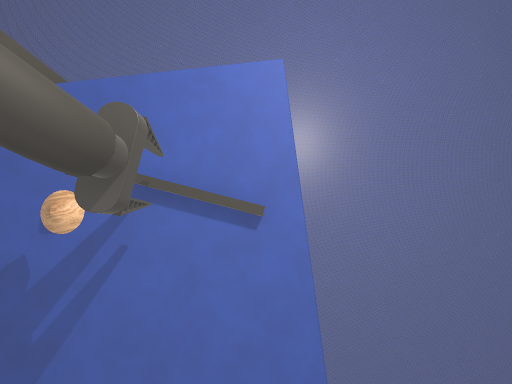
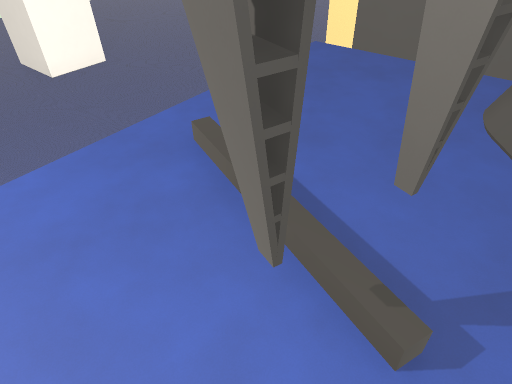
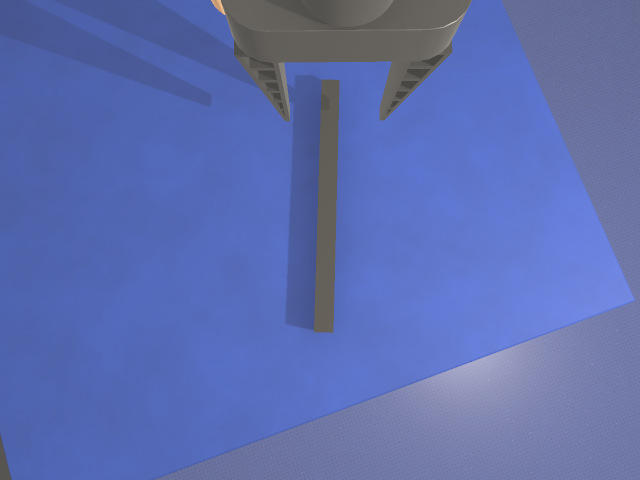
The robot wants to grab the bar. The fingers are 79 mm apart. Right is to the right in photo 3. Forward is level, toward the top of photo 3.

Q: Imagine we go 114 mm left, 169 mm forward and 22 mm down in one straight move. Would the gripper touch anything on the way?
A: No.
